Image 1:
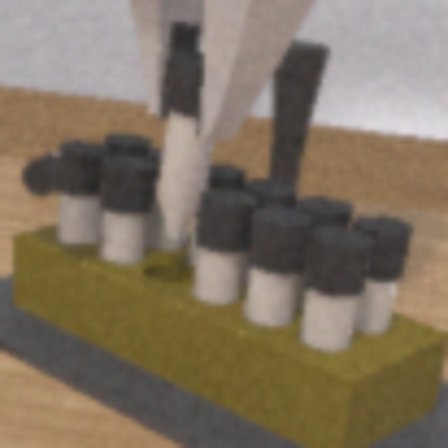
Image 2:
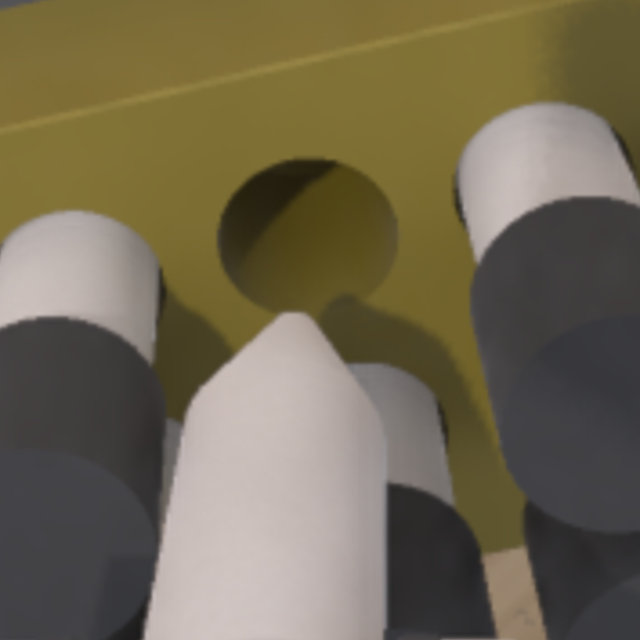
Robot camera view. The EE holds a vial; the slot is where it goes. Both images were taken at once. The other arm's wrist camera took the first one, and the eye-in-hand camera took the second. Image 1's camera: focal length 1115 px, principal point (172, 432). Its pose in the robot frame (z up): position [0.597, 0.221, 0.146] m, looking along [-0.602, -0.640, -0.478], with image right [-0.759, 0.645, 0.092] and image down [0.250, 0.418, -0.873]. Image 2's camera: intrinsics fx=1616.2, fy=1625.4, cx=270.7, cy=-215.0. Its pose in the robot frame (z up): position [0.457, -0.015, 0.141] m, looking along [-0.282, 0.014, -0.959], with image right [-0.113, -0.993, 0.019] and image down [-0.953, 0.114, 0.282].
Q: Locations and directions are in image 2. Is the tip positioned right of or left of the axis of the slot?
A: Left

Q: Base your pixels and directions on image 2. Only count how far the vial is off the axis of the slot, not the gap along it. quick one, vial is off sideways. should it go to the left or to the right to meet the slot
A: to the right

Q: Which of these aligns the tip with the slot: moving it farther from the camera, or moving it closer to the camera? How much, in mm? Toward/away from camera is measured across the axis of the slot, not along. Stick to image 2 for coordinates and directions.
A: 0 mm

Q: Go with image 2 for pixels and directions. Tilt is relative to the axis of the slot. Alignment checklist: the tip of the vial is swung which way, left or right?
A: right

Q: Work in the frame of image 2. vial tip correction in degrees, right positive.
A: -5
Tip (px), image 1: (174, 236)
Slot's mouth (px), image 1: (168, 273)
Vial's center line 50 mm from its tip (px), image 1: (202, 63)
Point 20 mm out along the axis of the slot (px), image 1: (174, 208)
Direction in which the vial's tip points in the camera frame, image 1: [-0.15, 0.83, 0.54]
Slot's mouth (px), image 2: (308, 239)
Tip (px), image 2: (294, 331)
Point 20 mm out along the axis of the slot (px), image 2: (320, 402)
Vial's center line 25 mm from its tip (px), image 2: (268, 596)
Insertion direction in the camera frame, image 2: [-0.02, -0.28, 0.96]
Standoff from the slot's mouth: 12 mm
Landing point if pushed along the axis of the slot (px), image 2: (289, 239)
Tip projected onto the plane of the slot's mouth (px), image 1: (170, 275)
